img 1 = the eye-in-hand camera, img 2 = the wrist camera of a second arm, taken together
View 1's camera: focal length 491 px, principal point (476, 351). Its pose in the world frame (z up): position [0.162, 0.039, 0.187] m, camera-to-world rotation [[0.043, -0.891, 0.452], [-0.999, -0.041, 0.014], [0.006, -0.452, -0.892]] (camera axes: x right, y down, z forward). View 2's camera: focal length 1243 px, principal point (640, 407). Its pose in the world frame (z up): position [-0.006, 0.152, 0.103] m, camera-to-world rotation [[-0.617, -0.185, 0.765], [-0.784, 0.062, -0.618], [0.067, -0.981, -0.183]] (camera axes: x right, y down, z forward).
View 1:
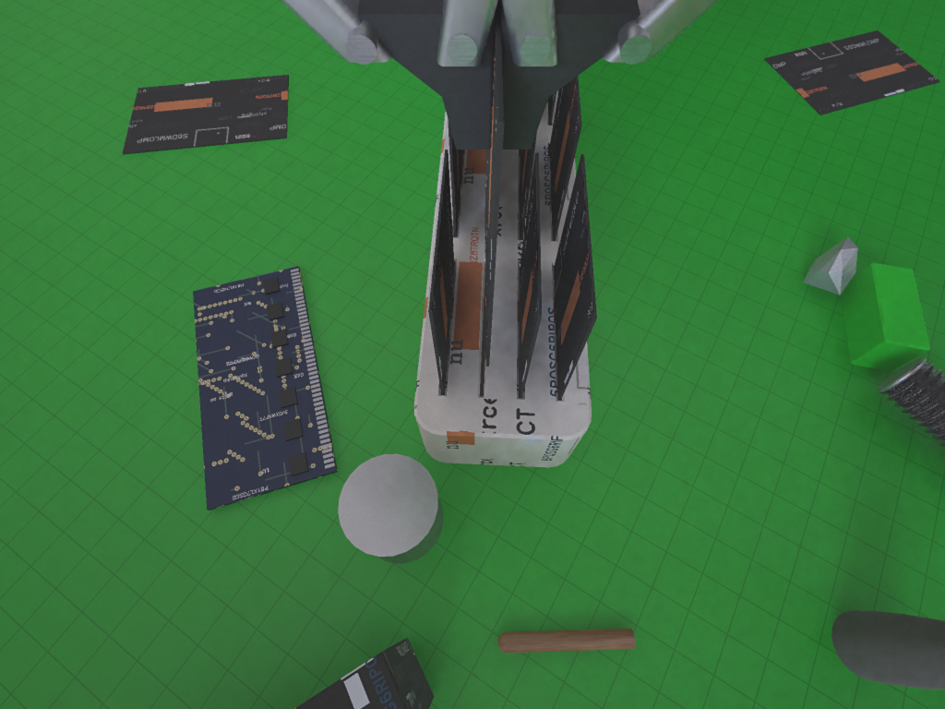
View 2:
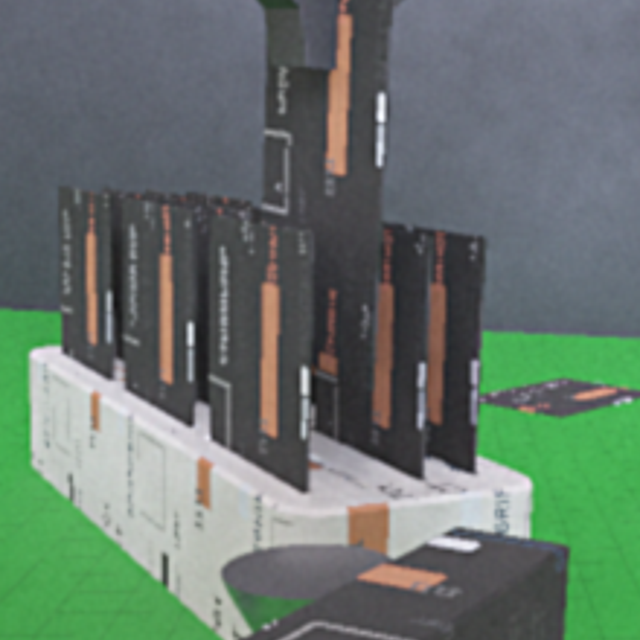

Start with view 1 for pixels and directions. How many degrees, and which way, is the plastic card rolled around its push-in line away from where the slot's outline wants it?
2° counterclockwise.
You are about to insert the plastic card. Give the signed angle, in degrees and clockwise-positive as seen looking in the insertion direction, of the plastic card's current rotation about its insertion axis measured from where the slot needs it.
-2°
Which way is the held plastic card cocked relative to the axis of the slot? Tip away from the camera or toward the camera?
away
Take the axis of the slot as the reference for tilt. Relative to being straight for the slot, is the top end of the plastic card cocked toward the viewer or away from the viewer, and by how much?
Toward the viewer, 3°
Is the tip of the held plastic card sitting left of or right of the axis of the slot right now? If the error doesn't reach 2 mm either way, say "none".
none
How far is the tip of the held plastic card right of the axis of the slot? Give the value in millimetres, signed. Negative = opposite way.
0.2
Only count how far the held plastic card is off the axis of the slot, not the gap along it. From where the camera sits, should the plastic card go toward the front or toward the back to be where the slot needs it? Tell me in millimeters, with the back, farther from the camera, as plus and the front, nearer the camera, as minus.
-1.1 mm
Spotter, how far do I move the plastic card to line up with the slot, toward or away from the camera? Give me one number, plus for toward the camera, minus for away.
+1.1 mm
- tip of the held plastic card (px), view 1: (486, 287)
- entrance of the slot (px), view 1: (484, 324)
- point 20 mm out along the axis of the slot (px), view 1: (485, 292)
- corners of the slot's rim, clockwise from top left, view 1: (485, 263), (488, 263), (483, 393), (479, 393)
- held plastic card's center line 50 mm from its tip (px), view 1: (491, 170)
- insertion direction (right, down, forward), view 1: [-0.01, 0.45, 0.89]
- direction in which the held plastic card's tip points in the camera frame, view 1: [0.00, 0.41, 0.91]
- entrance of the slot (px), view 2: (312, 457)
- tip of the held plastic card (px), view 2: (312, 364)
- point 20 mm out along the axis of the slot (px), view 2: (313, 369)
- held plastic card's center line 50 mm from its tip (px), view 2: (320, 133)
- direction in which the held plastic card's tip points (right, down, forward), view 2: [-0.09, 0.97, 0.22]
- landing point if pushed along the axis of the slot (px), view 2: (310, 456)
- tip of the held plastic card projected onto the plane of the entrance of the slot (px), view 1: (485, 321)
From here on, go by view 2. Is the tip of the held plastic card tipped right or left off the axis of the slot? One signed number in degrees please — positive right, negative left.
-1
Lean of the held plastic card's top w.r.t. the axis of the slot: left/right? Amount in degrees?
right, 1°
